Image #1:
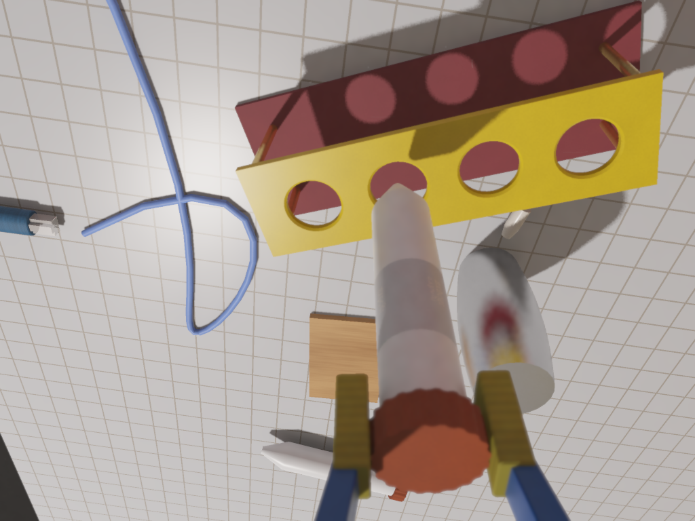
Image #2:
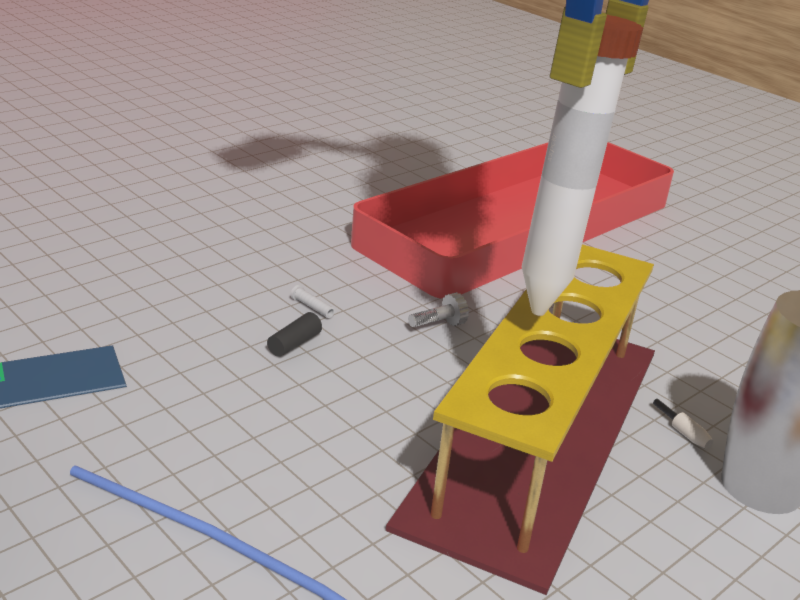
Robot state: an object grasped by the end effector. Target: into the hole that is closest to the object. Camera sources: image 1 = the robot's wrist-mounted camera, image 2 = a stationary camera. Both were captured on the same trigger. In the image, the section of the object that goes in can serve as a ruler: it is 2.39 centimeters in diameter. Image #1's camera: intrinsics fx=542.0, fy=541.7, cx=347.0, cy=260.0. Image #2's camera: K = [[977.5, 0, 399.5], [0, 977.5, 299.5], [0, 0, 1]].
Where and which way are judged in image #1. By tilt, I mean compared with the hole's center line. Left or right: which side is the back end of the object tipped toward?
Right
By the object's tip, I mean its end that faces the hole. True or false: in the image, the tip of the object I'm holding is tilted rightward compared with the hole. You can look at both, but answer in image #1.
False
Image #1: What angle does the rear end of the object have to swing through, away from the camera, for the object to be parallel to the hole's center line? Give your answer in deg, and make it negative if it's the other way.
-1
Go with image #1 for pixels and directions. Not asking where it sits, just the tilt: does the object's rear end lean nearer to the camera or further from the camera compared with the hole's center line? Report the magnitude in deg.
1° further
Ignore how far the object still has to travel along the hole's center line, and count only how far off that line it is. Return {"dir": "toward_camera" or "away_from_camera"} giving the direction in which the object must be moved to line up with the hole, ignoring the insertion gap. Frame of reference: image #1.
{"dir": "away_from_camera"}
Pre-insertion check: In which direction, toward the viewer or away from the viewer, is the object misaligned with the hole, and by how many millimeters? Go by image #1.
Toward the viewer, 8.6 mm
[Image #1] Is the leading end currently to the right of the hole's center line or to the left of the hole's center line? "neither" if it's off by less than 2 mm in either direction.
neither
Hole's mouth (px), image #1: (398, 188)
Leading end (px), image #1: (397, 189)
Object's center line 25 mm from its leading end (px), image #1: (401, 220)
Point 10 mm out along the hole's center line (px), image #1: (398, 199)
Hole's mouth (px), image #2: (549, 347)
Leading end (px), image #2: (538, 312)
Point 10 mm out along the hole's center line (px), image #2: (552, 329)
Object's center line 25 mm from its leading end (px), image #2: (549, 264)
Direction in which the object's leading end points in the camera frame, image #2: [-0.14, 0.87, 0.47]
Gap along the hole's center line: 15.9 mm
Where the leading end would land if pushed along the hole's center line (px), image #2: (532, 341)
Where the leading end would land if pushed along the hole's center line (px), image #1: (397, 172)
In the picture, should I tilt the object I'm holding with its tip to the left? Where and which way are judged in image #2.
No
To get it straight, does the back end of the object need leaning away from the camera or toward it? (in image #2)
Toward the camera
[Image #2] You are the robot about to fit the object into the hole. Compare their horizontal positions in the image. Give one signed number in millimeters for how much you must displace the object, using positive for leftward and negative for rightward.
-8.1 mm
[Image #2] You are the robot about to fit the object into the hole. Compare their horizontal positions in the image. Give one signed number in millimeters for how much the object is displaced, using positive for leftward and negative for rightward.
+8.1 mm
